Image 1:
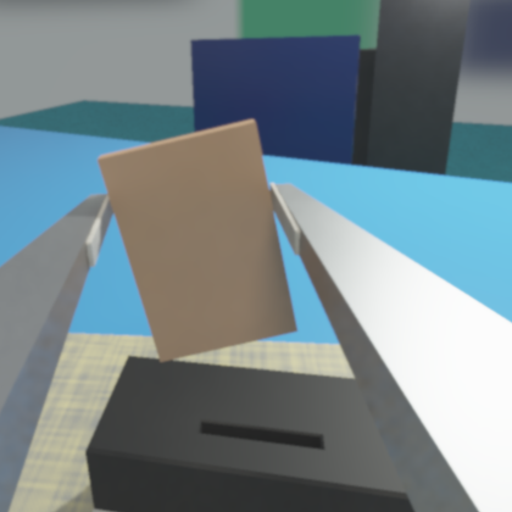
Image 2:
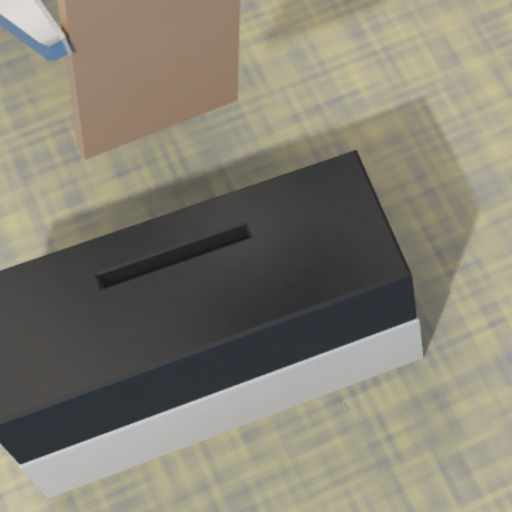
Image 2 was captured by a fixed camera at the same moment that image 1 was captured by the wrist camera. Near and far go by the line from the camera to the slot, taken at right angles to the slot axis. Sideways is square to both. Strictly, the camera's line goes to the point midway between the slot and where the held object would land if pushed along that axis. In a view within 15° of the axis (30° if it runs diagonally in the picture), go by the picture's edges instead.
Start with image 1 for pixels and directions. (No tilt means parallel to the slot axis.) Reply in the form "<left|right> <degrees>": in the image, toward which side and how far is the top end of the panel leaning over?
left 11
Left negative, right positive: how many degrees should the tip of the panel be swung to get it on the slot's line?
-11°
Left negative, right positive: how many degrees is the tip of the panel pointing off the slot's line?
11°
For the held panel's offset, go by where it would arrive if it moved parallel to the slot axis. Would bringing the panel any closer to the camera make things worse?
Yes
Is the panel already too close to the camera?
Yes
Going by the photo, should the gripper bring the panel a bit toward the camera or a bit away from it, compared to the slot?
A bit away from the camera, 8.6 mm.
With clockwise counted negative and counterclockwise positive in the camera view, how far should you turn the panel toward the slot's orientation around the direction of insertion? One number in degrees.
-12°
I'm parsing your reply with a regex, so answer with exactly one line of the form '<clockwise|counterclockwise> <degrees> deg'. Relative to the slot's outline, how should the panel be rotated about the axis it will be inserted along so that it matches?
clockwise 12 deg
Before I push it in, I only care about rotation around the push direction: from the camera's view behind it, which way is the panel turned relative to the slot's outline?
Counterclockwise
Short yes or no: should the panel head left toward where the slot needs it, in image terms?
No
